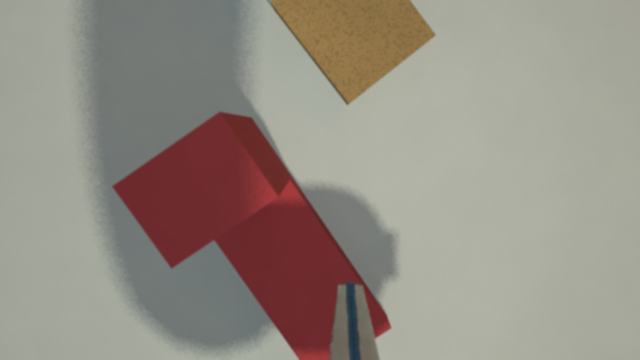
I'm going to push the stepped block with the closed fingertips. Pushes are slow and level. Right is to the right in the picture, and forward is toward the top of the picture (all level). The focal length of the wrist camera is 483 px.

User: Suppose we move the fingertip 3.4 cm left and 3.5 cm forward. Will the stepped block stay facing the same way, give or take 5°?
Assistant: No
